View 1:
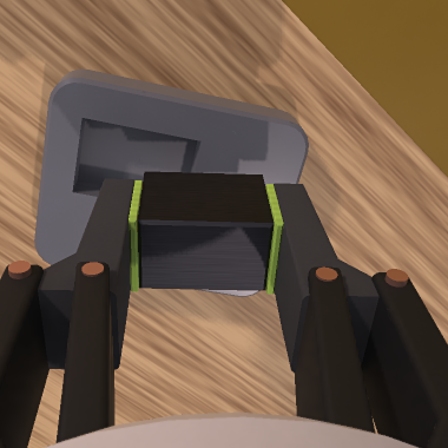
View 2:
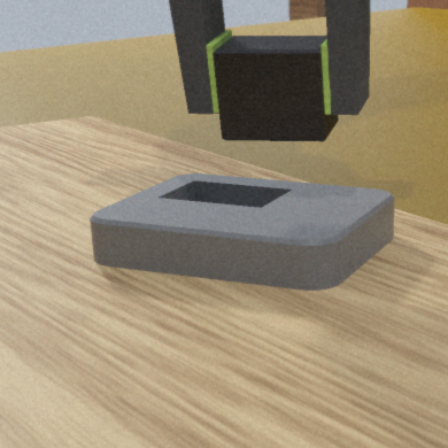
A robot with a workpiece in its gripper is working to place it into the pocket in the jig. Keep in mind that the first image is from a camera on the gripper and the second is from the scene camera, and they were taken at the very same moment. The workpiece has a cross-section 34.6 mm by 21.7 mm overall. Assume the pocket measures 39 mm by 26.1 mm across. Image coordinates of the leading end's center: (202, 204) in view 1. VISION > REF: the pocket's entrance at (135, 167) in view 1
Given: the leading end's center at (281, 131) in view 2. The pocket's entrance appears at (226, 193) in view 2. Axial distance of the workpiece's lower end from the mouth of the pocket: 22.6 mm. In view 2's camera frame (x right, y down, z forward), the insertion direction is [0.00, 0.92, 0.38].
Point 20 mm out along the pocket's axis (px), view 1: (132, 189)
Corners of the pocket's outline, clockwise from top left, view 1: (82, 117), (201, 141), (185, 212), (72, 192)
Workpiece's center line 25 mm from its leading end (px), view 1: (204, 249)
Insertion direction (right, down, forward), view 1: [-0.04, -0.45, 0.89]
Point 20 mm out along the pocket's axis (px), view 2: (223, 135)
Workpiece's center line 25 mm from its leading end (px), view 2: (275, 55)
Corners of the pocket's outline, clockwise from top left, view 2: (157, 197), (194, 180), (292, 189), (261, 207)
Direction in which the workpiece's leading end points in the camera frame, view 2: [0.04, 0.88, 0.47]
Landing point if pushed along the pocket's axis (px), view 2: (283, 198)
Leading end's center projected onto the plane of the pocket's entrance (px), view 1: (199, 177)

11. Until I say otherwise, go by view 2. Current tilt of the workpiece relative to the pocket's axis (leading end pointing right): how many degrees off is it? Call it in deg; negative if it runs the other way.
2.9

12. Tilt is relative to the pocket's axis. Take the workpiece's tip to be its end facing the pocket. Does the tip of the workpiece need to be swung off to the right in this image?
No.

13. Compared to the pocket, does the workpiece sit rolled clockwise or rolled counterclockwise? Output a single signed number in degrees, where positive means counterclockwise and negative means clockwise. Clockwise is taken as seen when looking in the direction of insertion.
10.2

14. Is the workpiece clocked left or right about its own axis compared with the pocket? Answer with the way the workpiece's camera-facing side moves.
Right

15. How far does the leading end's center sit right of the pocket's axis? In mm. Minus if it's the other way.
19.6

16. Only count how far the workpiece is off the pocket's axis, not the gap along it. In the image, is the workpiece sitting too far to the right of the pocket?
Yes

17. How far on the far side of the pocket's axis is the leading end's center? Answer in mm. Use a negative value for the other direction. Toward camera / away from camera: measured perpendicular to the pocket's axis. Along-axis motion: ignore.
-9.0

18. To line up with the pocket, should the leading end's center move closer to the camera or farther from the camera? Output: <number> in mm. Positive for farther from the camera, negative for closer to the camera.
9.0

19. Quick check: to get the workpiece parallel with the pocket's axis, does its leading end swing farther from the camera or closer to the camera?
Closer

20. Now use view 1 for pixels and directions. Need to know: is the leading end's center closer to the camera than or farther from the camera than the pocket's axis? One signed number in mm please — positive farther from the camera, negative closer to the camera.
3.1

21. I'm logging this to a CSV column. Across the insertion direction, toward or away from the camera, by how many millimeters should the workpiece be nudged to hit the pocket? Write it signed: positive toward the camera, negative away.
3.1

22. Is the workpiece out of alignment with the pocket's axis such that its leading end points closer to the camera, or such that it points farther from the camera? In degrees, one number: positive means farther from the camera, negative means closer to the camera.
-6.2

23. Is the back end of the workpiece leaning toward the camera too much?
No
